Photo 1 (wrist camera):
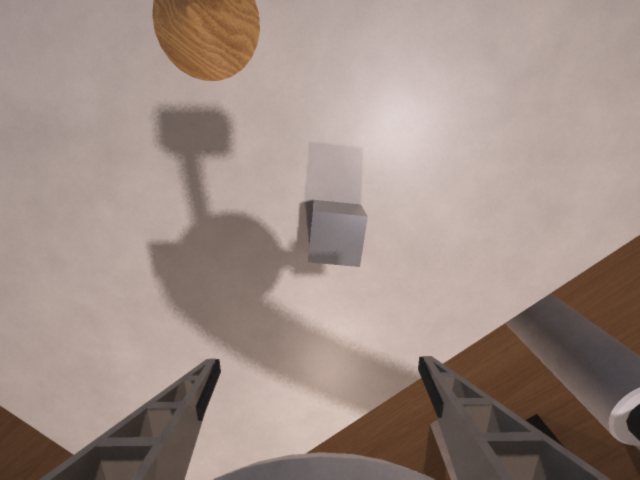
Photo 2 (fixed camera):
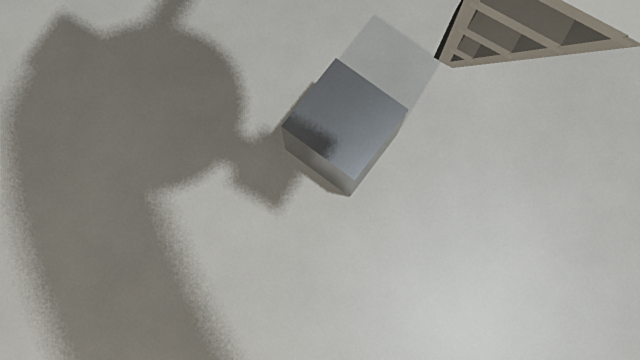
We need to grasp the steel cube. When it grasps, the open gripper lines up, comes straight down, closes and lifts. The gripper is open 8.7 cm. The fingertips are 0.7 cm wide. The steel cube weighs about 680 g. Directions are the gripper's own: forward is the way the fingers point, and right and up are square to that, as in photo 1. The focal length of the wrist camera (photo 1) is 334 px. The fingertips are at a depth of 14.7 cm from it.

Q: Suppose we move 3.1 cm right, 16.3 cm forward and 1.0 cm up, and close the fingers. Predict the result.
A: It's held firmly, and lifts cleanly.
